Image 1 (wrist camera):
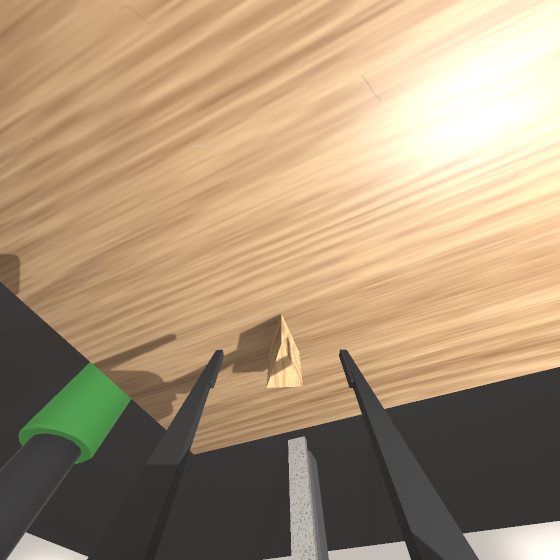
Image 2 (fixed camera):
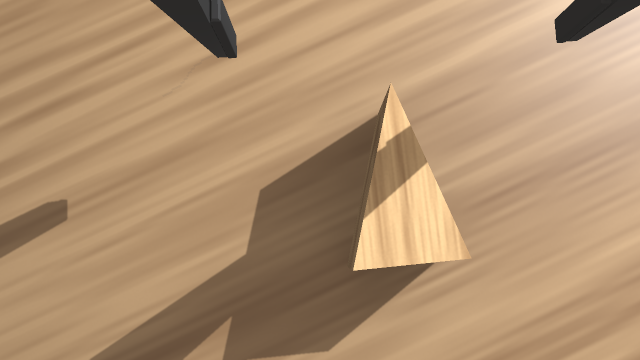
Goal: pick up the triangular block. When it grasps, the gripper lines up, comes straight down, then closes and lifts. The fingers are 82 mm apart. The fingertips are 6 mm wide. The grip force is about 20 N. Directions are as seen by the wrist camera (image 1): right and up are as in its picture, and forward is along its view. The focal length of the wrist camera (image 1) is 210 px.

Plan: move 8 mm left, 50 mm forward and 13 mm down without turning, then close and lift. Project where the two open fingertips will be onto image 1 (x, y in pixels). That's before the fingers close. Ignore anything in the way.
[229, 348] and [315, 347]

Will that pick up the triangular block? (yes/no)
yes

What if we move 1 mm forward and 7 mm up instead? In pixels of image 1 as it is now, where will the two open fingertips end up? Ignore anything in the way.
[223, 341] and [338, 341]

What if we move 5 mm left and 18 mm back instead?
[207, 362] and [339, 362]

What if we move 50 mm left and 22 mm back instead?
[132, 364] and [267, 364]
